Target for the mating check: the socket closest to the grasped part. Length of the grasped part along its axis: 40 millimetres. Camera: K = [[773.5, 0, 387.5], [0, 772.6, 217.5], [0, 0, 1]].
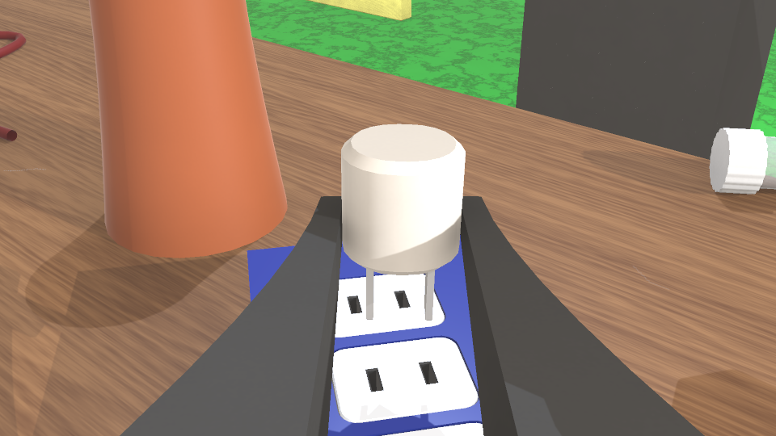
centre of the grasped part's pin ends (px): (399, 312)
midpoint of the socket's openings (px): (401, 376)
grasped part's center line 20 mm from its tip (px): (401, 232)
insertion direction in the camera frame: [0.00, 0.87, 0.50]
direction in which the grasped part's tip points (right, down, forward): [-0.01, 0.88, 0.47]
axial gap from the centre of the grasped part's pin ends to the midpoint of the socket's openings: 18.3 mm
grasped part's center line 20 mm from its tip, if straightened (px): (399, 234)
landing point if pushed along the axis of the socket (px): (398, 376)

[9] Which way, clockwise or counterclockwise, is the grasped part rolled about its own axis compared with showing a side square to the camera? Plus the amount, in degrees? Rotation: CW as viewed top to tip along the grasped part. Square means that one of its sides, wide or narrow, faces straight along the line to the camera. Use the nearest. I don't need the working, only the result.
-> 2° counterclockwise

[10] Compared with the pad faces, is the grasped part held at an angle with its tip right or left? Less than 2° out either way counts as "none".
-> none

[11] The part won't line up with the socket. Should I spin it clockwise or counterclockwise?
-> Spin it 11° counterclockwise.

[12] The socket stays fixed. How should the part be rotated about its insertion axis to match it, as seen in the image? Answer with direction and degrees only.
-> counterclockwise 11 degrees

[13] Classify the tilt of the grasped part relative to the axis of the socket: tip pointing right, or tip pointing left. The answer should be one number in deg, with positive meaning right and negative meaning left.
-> -1

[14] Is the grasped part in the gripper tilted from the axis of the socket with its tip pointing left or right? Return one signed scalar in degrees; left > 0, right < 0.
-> +1

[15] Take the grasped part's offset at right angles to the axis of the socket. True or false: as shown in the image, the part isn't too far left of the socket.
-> False

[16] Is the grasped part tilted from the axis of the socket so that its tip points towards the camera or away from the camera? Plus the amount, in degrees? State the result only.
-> 1° towards
